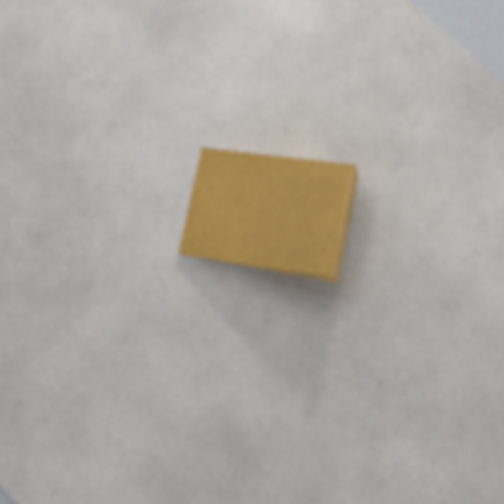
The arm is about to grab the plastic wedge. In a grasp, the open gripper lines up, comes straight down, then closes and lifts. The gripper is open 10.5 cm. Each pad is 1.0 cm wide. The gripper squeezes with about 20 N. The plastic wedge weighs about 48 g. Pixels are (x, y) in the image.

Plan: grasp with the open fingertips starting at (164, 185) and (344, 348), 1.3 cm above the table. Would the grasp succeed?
No.
